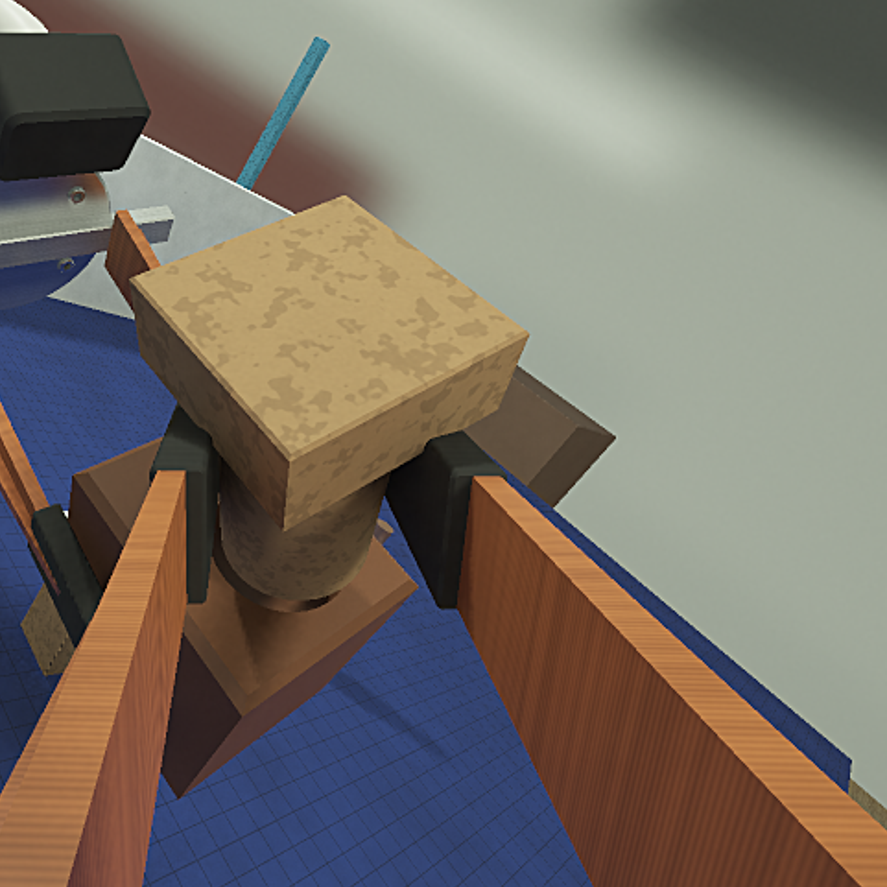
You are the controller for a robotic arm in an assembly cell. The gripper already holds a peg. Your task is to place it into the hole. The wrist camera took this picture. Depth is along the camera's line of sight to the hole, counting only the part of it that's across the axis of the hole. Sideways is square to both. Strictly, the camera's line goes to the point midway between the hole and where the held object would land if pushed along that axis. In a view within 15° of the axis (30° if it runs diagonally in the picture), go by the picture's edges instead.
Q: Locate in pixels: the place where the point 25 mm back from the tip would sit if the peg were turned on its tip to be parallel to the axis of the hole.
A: (341, 458)
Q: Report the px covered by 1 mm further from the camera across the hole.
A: 4.2
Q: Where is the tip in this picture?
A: (294, 538)
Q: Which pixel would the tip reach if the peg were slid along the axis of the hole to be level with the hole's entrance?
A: (283, 557)
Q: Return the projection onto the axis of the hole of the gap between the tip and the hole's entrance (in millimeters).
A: 7
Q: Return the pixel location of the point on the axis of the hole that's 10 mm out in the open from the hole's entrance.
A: (296, 515)
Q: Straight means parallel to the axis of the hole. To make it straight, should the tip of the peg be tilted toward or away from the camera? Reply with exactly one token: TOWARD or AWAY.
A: TOWARD
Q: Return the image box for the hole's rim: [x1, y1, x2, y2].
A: [208, 482, 350, 611]
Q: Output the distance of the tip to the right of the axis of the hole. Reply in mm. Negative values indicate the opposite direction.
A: 2
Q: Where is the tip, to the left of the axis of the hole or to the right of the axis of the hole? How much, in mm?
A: 2 mm right
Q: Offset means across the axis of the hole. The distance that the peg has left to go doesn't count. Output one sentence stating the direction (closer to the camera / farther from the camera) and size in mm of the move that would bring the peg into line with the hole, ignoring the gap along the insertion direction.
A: Move it 3 mm farther from the camera.
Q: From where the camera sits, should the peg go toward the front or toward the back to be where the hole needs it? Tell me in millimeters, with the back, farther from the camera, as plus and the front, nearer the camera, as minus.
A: +3 mm
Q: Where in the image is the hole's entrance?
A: (281, 543)
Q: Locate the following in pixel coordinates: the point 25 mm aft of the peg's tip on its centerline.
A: (304, 455)
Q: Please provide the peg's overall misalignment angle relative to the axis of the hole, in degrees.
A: 14
